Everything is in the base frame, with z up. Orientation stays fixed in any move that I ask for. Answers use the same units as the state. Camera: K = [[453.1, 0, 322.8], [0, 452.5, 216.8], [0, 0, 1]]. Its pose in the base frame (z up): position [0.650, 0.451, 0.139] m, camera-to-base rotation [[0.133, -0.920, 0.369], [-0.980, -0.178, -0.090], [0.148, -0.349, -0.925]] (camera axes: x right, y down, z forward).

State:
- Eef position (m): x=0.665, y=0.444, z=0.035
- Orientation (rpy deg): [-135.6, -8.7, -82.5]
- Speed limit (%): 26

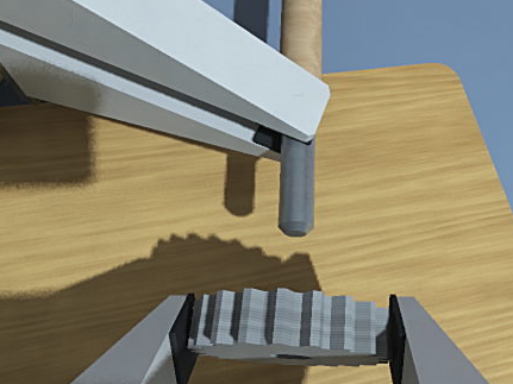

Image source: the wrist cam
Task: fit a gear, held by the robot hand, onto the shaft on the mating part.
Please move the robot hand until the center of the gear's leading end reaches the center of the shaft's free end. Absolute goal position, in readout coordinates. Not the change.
x=0.683, y=0.446, z=0.035

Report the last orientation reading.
[-135.6, -8.7, -82.5]
